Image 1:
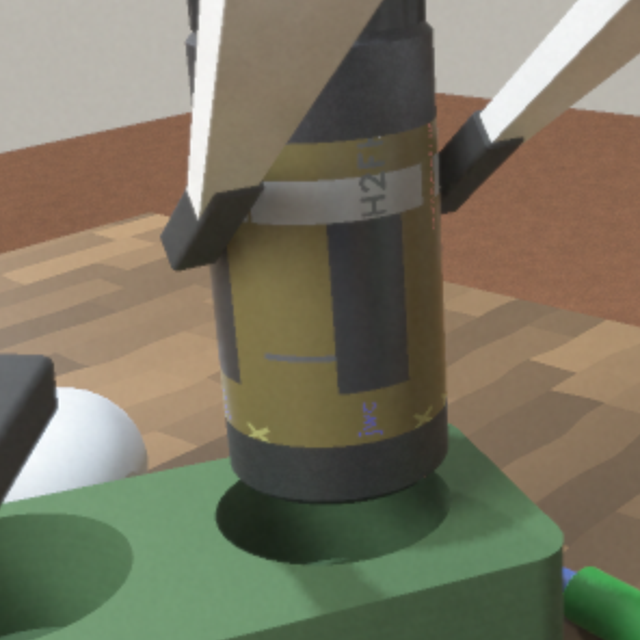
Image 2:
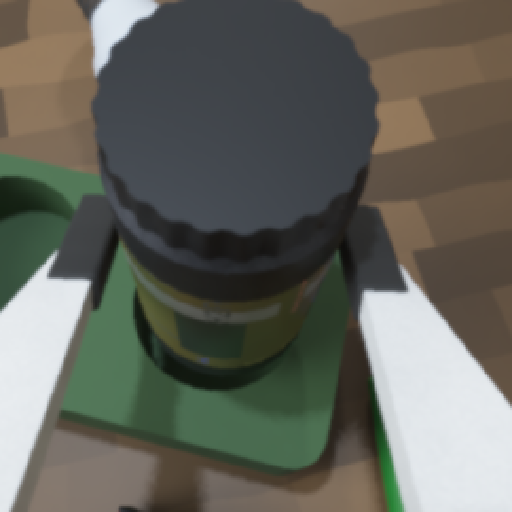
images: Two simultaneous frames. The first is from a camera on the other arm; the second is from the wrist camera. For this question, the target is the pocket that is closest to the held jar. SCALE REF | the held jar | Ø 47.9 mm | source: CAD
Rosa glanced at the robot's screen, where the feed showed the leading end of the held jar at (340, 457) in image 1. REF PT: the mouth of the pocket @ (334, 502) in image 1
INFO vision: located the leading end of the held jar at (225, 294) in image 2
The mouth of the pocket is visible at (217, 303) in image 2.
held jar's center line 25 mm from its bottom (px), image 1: (333, 352)
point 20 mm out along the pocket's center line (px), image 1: (328, 421)
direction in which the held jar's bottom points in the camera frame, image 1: [0.04, 0.93, 0.36]
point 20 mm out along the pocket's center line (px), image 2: (217, 284)
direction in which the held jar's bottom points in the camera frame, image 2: [-0.02, 0.43, 0.90]
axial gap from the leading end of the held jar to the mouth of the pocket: 10 mm
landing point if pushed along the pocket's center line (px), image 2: (225, 304)
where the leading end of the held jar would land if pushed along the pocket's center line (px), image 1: (343, 499)
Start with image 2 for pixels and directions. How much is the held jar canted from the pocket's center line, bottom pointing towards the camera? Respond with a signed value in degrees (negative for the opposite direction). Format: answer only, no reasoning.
+1
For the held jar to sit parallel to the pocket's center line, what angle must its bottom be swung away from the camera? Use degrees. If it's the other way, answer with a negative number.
+1
